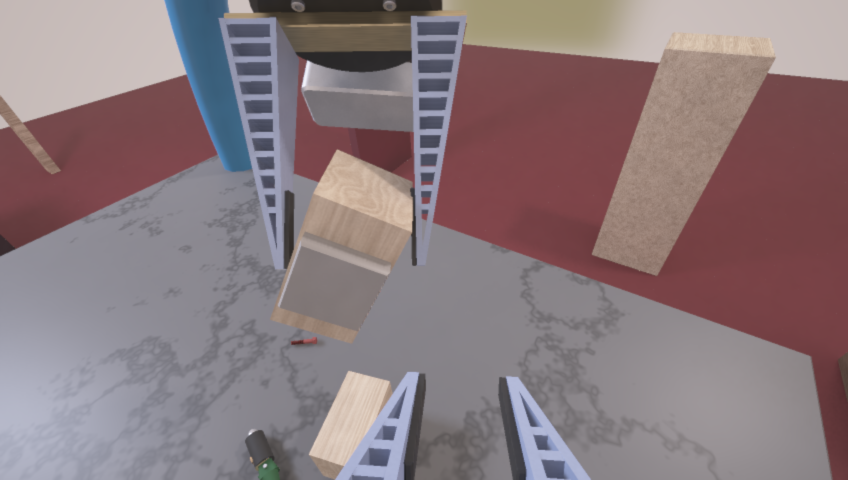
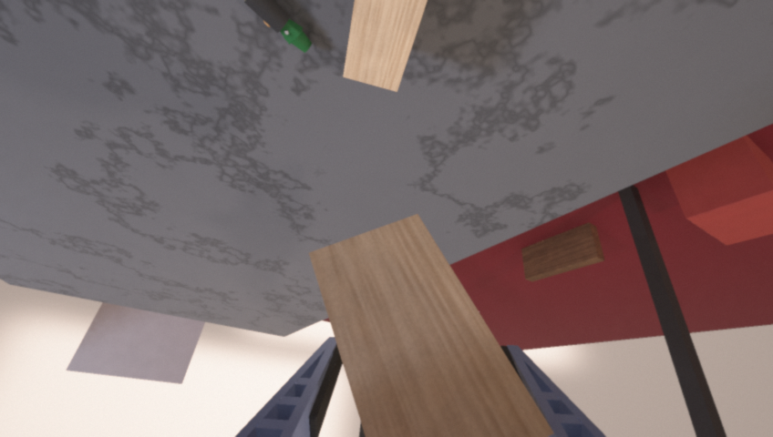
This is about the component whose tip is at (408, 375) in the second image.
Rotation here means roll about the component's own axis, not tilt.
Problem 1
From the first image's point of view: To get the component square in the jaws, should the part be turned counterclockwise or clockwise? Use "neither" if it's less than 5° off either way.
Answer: Counterclockwise

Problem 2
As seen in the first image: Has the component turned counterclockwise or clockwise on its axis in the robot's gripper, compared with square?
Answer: Clockwise

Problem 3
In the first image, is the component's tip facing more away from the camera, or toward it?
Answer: Toward

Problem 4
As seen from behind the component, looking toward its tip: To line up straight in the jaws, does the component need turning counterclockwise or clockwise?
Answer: Clockwise

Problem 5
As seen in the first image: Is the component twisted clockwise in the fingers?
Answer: Yes
